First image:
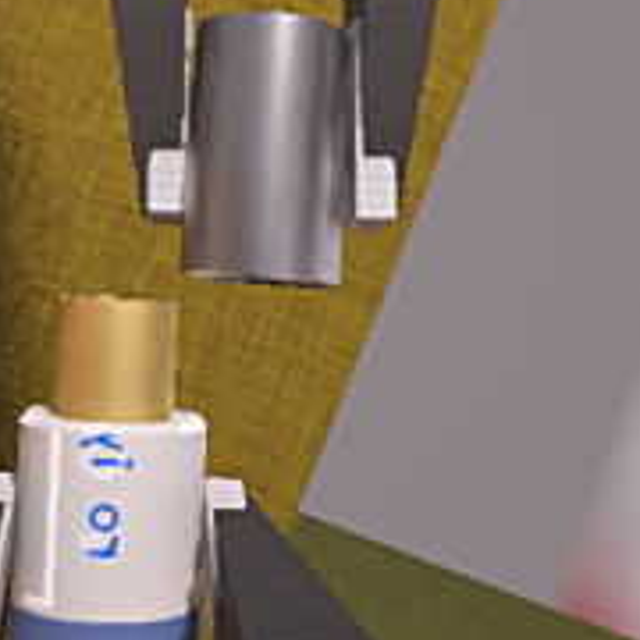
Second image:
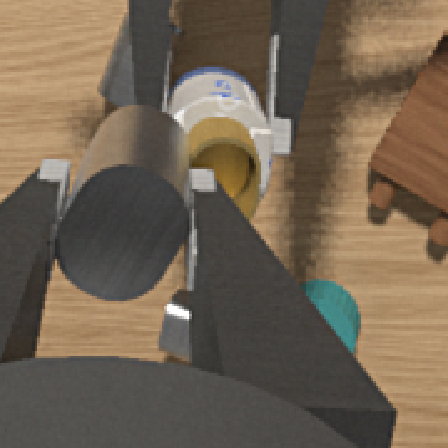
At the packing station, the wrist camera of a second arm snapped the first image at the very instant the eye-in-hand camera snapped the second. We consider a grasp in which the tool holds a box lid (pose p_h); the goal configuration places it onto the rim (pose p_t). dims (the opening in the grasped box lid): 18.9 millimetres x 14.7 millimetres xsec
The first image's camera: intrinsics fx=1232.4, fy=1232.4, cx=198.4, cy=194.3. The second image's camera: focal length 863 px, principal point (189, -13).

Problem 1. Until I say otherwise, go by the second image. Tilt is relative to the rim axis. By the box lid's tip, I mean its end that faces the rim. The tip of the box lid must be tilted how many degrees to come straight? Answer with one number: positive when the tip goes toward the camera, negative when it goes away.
-2°
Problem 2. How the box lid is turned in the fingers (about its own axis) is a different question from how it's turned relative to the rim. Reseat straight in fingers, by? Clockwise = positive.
-25°
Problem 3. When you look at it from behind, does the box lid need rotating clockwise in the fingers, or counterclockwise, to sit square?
counterclockwise
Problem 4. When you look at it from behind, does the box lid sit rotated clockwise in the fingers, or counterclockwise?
clockwise
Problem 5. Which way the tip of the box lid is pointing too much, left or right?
It points too much to the right.
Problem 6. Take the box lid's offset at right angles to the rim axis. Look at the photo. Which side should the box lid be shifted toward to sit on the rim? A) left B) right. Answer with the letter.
B
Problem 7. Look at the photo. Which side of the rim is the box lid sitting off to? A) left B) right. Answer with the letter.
A
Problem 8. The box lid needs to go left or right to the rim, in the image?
Right
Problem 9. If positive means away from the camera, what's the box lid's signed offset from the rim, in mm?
-7 mm
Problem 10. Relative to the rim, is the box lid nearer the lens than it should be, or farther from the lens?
Nearer
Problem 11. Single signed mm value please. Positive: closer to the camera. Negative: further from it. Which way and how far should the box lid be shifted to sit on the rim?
-7
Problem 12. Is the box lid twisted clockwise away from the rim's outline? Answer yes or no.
Yes
